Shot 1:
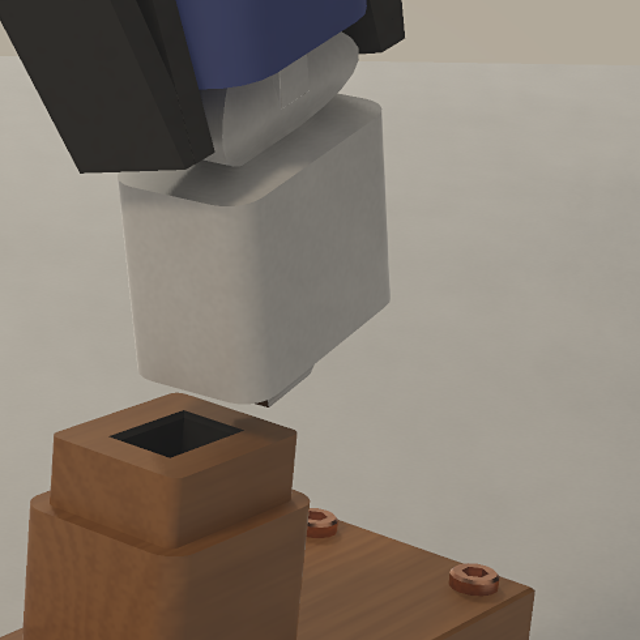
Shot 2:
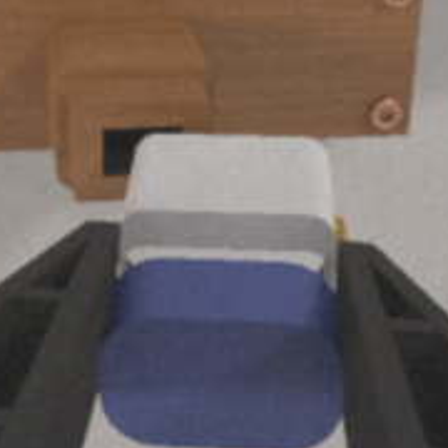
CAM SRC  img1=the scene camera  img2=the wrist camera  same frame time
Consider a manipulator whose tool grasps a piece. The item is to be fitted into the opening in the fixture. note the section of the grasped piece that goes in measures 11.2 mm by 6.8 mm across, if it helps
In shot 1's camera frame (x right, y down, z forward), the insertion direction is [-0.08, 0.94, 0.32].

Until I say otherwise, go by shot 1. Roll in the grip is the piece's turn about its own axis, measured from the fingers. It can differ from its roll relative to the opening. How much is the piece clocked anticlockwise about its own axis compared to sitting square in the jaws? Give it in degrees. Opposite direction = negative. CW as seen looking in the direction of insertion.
3
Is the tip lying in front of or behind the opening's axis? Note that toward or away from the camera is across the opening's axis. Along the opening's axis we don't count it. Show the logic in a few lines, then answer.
Shot 1: tip at (270, 385), opening at (177, 433)
Shot 2: tip at (232, 165), opening at (142, 151)
Let g be the gap along the axis, d the offset away from shot 1's camera, and s the offset to the right in shot 1
s ≈ 9.4 mm
In shot 1 it looks 5.9 mm out along the axis: 0.94 g + 0.34 d - 0.01 s = 5.9
In shot 2 it looks 12.7 mm across the axis (right is positive): 0.94 d + 0.33 s = 12.7
Solving: g = 2.7 mm, d = 10.2 mm
Final answer: Behind
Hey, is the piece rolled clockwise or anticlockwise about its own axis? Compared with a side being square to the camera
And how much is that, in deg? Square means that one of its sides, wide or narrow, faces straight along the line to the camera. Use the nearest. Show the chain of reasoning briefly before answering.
Across its tip, its midline runs from (251, 380) to (289, 390)
Square to the camera, that would run from (247, 387) to (293, 383)
So it's rolled about 36° clockwise
Final answer: 36° clockwise
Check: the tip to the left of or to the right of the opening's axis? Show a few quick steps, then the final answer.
Tip at (270, 385), opening at (177, 433)
Gap along the axis ≈ 2.7 mm
Pushed straight in, it lands at (268, 408)
Its miss has a component of 89.0 px to the right
Scale that way ≈ 9.44 px/mm
Offset = 89.0 / 9.44 = 9.4 mm
Final answer: Right
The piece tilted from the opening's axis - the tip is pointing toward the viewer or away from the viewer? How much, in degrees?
11° away
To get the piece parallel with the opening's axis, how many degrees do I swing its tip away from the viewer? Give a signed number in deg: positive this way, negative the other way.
-11
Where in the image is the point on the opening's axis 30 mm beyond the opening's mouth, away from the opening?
(198, 152)
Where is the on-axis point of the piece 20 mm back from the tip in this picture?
(257, 217)
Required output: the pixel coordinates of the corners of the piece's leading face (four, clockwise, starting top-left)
(230, 397), (272, 364), (310, 374), (268, 407)
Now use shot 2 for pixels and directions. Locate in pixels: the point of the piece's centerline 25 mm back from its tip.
(227, 253)
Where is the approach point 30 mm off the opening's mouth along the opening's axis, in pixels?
(175, 259)
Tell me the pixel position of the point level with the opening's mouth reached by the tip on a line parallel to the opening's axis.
(229, 157)
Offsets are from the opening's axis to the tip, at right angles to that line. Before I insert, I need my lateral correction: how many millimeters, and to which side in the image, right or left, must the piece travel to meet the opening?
12.3 mm, left
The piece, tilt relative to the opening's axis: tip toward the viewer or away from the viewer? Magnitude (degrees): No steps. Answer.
5° away
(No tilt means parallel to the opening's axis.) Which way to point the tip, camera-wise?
Toward the camera.
